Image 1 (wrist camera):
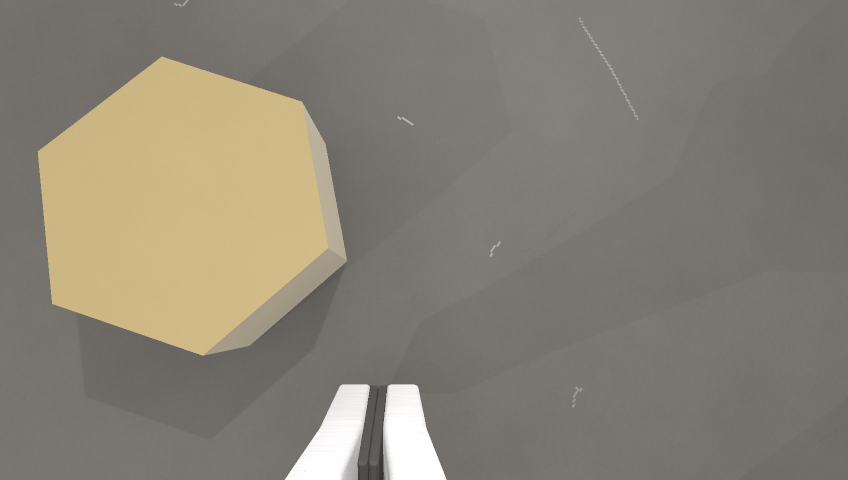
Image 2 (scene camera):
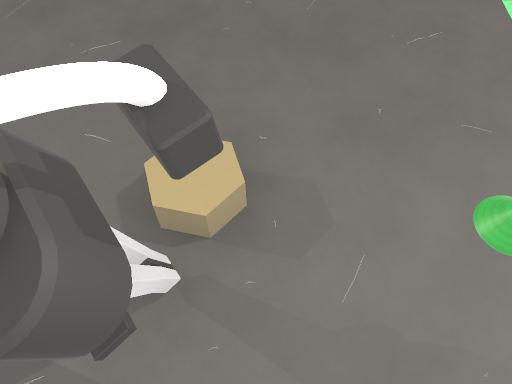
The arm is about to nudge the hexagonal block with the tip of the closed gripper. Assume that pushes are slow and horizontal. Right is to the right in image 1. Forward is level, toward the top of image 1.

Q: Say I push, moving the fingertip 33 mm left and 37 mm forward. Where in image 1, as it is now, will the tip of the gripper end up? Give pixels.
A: [260, 266]

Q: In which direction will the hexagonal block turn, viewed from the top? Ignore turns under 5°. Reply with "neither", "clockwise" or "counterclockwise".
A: neither

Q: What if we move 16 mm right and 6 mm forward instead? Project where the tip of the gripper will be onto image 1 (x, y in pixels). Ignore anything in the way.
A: [440, 383]
